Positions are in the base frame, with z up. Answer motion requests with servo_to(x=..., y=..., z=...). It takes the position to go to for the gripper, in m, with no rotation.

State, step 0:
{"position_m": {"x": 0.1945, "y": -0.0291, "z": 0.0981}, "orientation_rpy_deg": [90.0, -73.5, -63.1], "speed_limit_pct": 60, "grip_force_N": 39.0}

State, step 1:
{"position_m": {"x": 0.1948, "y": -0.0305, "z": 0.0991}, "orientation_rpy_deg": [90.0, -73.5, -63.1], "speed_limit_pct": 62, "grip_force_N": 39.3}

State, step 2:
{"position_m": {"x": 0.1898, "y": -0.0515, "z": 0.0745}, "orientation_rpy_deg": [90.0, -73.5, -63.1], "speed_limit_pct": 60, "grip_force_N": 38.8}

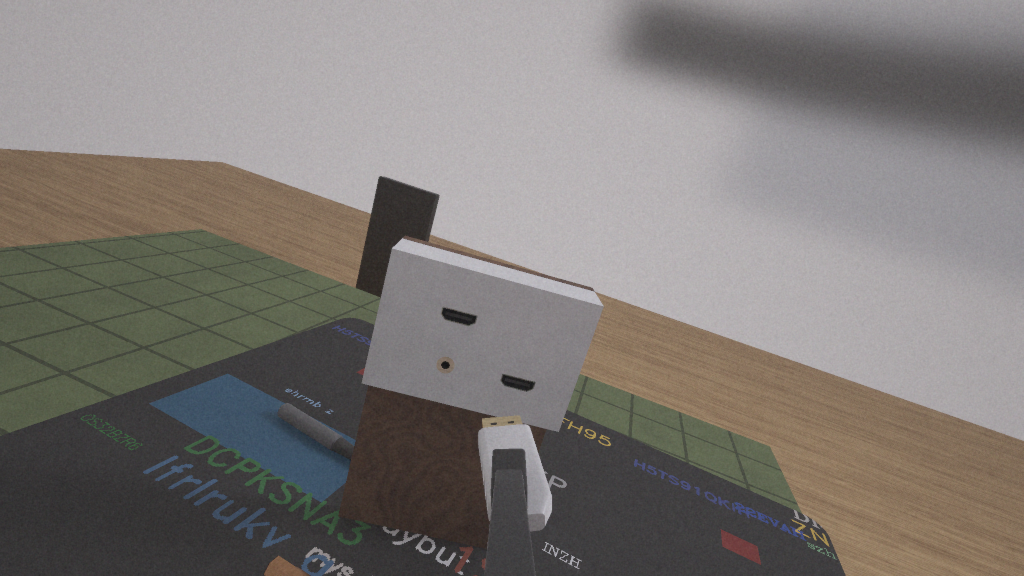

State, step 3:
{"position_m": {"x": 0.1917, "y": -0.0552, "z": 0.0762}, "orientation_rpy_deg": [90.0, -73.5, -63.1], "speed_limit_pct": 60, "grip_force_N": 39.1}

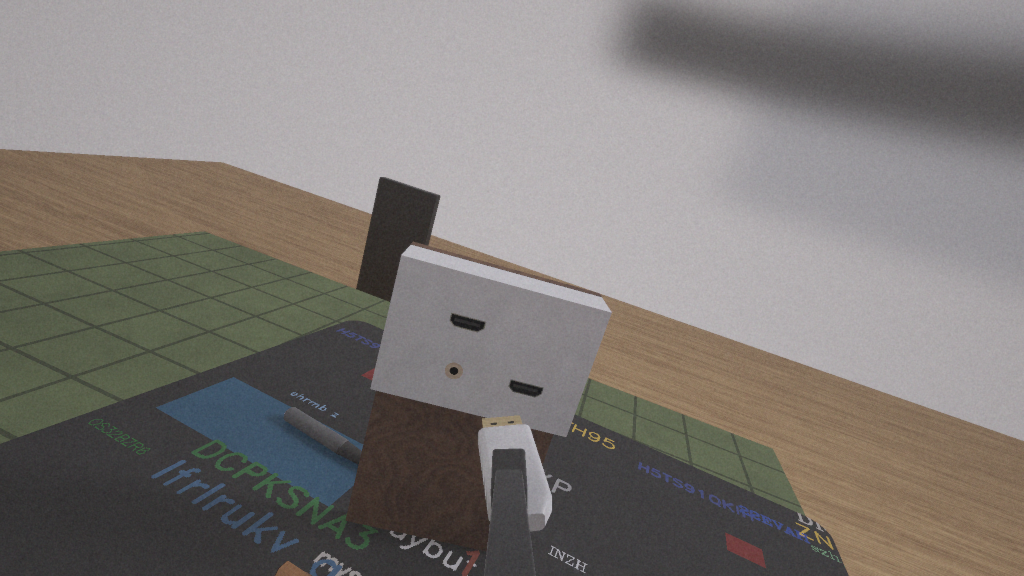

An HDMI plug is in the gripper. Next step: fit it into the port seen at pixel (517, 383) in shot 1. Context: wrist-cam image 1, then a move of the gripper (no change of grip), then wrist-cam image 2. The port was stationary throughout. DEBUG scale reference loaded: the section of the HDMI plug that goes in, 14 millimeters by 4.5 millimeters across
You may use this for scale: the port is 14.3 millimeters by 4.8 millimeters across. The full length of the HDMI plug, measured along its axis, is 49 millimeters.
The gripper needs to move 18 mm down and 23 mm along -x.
servo_to(x=0.1687, y=-0.0552, z=0.0582)
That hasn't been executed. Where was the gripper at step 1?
{"x": 0.1948, "y": -0.0305, "z": 0.0991}
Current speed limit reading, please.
60%
